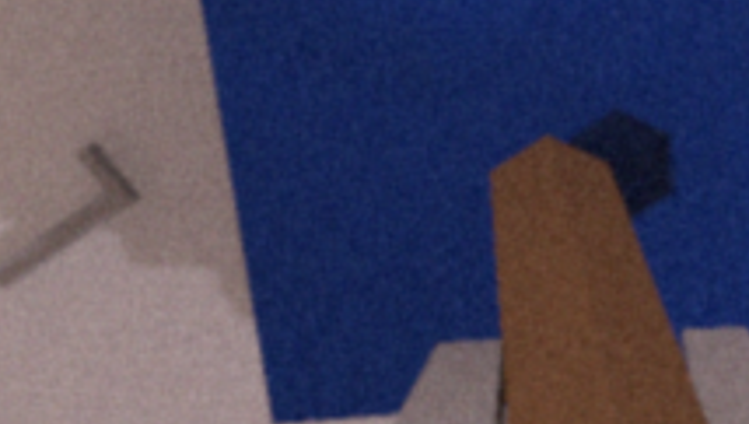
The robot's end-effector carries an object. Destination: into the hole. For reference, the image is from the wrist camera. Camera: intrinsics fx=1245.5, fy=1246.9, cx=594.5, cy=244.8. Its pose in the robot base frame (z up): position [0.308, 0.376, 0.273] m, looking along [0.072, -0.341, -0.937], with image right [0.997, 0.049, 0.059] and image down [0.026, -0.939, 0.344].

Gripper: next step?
Swing the object's back end 2.3° to the left, pivoting on its tip. Move the object 0.0125 m to the right and 0.0078 m further from the camera. Then guide it straight in.
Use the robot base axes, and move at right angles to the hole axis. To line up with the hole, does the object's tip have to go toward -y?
Yes
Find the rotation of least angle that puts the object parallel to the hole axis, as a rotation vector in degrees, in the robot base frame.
[0, -2, 0]
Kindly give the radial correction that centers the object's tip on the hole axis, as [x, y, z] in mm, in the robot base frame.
[13.9, -4.9, 0.0]
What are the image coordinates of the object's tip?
x=551, y=200
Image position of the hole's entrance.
x=618, y=170
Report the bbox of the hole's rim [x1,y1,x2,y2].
[566, 116, 670, 222]
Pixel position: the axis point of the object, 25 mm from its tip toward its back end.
x=562, y=254
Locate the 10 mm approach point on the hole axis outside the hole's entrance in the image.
x=623, y=186
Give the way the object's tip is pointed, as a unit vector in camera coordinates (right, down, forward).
[-0.10, -0.34, 0.93]
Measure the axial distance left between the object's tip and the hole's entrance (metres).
0.0343
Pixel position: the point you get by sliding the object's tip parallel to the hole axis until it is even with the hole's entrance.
x=546, y=142
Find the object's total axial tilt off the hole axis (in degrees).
2.3
